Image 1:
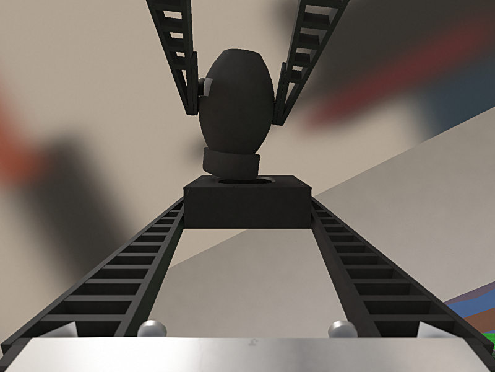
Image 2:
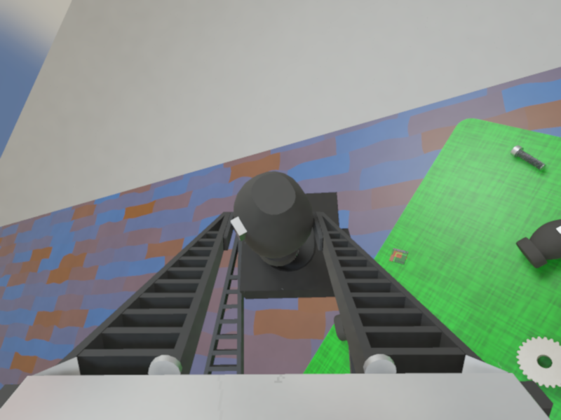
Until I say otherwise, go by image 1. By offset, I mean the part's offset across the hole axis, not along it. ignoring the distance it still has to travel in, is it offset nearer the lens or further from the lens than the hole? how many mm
nearer the lens, 2 mm

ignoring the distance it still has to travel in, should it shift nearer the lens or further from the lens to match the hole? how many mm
further from the lens, 2 mm

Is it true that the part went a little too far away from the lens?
No

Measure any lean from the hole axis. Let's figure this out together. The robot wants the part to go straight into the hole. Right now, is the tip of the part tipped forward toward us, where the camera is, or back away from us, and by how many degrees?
Back away from us, 4 degrees.

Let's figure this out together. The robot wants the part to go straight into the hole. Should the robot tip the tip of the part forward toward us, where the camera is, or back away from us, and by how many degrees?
Forward toward us, 4 degrees.

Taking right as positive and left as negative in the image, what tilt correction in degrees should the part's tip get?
6°

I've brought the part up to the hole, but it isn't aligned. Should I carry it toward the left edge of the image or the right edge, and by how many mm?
The right edge, 7 mm
